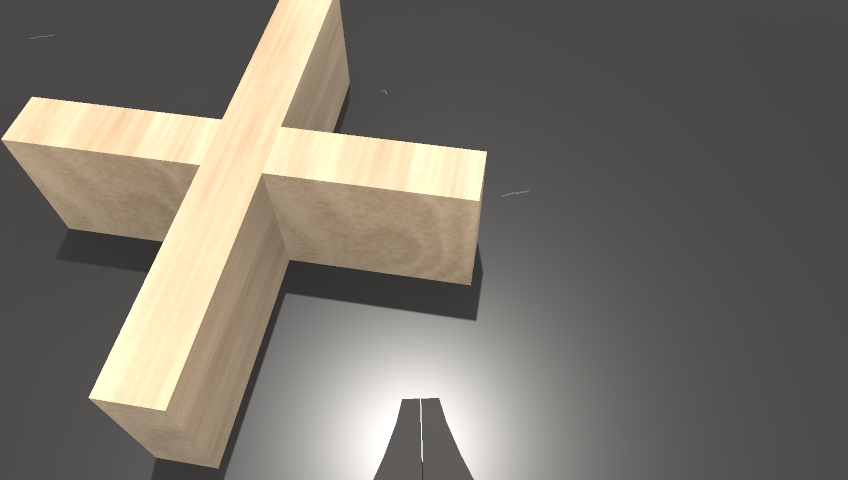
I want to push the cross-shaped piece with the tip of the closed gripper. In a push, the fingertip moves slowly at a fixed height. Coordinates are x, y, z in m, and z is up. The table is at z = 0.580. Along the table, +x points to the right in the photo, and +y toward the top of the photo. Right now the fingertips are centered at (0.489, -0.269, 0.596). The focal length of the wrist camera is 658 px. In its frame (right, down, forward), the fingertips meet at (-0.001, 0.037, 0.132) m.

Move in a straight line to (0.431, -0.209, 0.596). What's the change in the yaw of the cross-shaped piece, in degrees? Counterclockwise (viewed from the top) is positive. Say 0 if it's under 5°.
-22
